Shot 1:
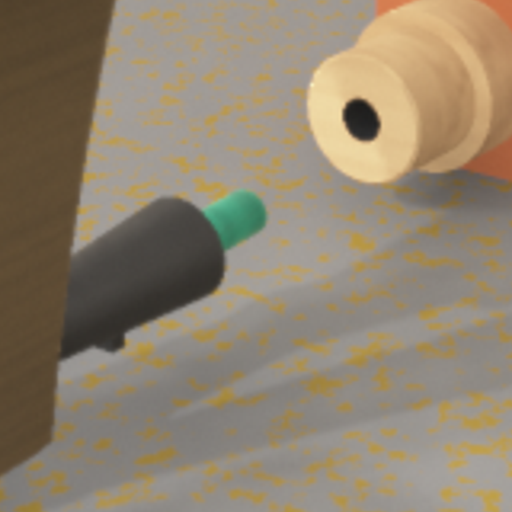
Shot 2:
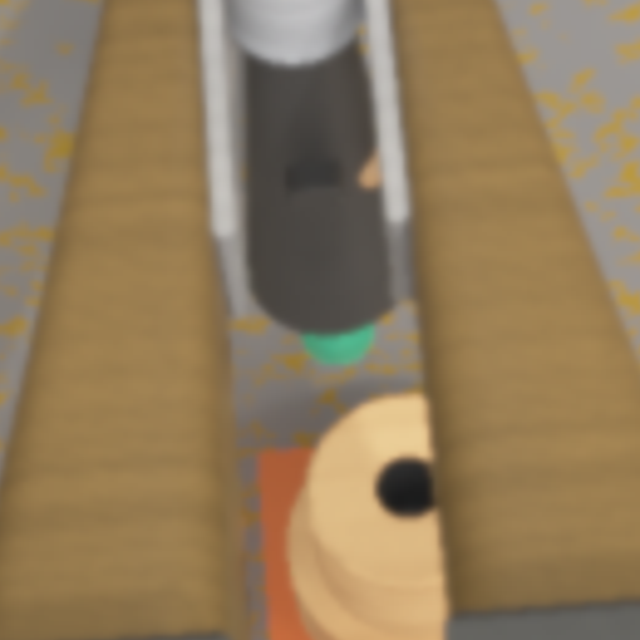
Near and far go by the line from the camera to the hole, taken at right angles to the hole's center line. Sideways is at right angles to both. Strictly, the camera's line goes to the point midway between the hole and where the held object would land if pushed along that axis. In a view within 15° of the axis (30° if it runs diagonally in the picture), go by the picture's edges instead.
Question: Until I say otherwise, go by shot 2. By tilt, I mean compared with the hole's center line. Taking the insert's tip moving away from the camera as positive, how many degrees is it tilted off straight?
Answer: -2°

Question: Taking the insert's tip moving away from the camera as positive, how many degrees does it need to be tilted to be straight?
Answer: 2°

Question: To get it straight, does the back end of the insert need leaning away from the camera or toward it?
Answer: Toward the camera

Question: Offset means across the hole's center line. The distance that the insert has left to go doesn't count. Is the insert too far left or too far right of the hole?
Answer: left

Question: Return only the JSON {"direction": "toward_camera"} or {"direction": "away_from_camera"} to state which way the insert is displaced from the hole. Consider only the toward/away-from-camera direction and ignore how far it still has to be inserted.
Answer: {"direction": "away_from_camera"}
